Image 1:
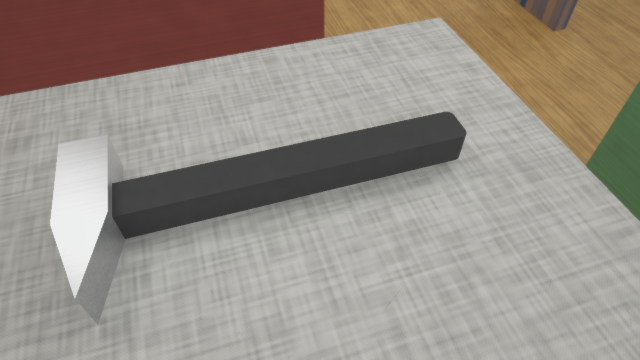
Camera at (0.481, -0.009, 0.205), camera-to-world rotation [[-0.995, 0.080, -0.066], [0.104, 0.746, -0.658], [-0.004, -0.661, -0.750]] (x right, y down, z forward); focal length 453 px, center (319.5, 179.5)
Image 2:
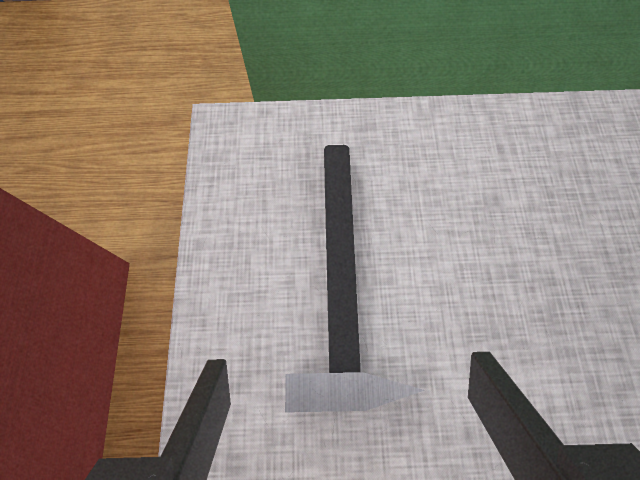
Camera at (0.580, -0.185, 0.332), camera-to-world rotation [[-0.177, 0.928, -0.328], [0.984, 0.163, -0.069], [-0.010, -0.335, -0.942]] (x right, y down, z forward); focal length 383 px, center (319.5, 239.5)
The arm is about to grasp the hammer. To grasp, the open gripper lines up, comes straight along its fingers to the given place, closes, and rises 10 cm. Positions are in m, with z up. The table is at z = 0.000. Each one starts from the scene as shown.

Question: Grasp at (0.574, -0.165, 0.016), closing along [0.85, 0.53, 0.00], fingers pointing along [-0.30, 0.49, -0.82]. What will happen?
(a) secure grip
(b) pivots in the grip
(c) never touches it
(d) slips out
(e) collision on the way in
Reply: e

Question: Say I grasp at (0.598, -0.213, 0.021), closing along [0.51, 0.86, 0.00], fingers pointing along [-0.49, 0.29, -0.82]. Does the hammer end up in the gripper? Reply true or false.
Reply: false

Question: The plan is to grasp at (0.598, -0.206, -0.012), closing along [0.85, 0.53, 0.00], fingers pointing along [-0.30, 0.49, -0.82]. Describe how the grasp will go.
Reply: A finger hits the table on the way in.

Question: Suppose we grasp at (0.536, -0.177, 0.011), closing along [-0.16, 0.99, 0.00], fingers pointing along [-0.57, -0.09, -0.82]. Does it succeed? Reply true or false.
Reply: true
